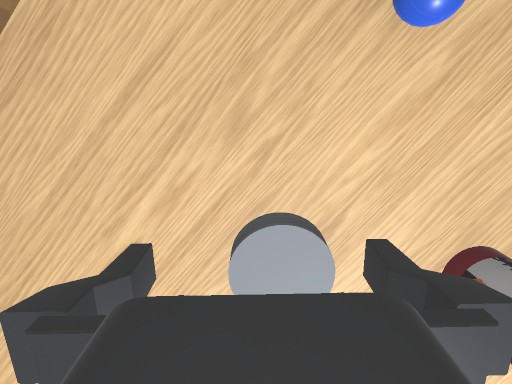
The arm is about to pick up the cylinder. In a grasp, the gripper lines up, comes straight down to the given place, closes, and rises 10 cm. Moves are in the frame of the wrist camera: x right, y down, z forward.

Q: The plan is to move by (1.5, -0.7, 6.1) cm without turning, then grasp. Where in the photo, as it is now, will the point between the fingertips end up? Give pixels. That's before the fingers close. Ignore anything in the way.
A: (284, 224)

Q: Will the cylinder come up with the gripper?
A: No.

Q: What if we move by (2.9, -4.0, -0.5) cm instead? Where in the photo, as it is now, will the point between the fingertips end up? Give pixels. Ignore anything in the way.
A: (341, 150)

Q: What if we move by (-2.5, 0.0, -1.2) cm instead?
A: (185, 267)
